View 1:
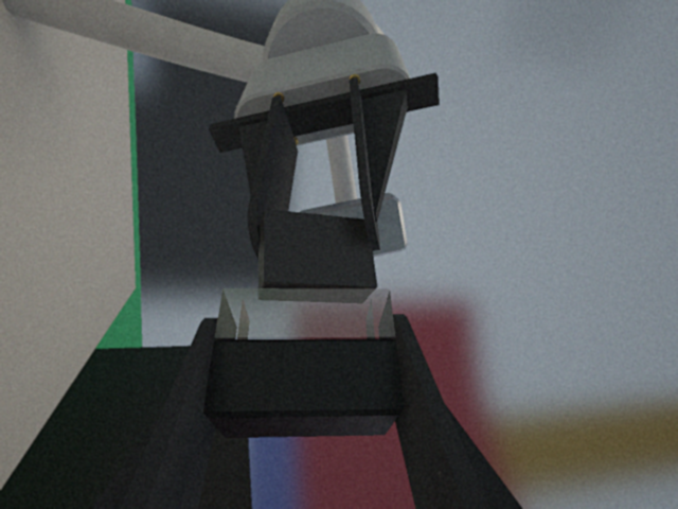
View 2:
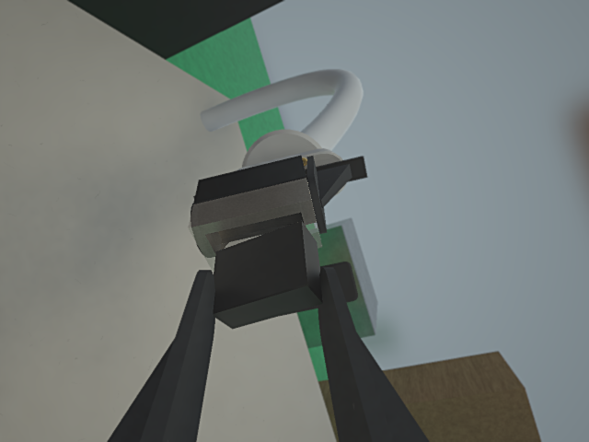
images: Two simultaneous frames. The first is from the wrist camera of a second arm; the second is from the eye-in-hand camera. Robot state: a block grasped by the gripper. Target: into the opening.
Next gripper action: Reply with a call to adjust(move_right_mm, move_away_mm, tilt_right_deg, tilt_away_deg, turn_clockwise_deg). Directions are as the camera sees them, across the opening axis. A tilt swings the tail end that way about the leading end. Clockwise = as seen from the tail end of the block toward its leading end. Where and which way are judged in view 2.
adjust(-2.4, 0.6, 2, -8, 14)
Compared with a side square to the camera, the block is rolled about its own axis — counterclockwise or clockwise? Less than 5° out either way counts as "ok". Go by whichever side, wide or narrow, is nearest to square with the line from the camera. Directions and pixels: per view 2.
counterclockwise
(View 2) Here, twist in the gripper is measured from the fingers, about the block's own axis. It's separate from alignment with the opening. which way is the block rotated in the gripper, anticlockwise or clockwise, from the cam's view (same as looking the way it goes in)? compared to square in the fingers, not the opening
anticlockwise
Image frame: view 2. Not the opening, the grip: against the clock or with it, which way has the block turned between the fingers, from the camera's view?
against
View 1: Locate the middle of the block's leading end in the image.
(317, 294)
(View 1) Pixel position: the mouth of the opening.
(307, 309)
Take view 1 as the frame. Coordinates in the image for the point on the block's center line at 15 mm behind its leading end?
(314, 245)
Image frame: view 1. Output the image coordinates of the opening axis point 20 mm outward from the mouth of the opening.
(309, 247)
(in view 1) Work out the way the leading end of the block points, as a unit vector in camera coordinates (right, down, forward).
[0.08, 0.88, -0.47]
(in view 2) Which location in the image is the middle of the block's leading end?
(266, 245)
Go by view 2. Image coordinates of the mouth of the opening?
(258, 238)
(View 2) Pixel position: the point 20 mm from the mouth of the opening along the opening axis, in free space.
(259, 286)
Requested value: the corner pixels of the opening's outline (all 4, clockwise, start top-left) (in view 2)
(205, 234), (301, 212), (308, 241), (219, 261)
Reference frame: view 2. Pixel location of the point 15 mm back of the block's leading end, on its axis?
(266, 287)
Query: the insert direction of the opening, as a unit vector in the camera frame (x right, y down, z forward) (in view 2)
[-0.09, -0.64, 0.76]
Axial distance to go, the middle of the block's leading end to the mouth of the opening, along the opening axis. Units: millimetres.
4.4 mm
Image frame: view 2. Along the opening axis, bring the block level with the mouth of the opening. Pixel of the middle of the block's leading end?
(265, 236)
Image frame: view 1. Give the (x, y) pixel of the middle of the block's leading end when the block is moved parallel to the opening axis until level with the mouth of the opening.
(317, 309)
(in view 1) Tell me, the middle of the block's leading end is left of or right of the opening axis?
right
